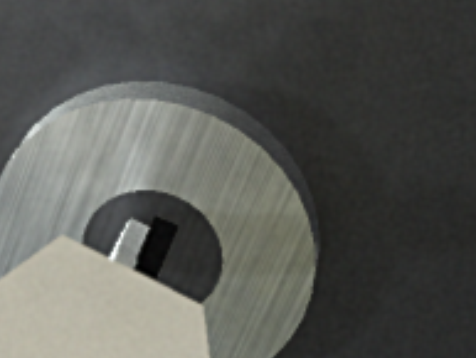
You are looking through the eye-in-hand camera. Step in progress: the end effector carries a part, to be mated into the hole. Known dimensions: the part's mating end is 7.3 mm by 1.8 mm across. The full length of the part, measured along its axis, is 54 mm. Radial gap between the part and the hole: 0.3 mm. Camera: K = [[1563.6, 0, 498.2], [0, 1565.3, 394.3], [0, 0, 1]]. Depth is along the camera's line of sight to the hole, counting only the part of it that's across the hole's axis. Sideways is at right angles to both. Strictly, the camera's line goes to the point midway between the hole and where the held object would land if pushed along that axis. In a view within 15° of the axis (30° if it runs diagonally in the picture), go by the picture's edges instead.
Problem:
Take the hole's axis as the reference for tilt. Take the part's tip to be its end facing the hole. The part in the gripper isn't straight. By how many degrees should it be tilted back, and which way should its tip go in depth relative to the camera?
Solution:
7°, tip toward the camera
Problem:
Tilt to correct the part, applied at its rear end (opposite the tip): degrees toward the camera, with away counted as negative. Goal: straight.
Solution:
-7°
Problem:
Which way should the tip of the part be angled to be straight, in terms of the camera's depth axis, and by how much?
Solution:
Toward the camera, 7°
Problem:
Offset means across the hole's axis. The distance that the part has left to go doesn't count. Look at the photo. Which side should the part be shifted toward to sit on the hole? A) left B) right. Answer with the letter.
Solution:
B
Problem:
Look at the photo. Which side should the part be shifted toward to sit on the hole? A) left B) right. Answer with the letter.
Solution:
B
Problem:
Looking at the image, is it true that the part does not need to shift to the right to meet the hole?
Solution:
No
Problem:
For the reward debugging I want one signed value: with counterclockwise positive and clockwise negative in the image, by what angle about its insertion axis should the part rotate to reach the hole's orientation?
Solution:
5°
